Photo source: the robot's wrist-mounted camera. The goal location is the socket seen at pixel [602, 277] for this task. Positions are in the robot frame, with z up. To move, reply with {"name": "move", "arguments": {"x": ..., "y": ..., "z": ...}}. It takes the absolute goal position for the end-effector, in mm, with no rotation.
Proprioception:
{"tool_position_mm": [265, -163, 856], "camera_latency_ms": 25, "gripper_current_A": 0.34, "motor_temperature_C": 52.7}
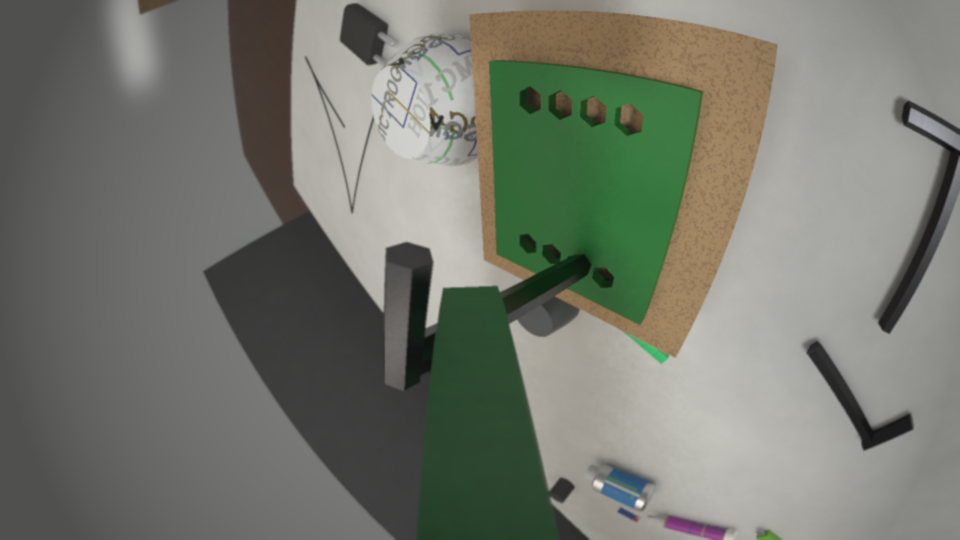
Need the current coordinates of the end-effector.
[265, -163, 856]
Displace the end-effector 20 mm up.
{"name": "move", "arguments": {"x": 265, "y": -163, "z": 876}}
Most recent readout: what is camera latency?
25 ms
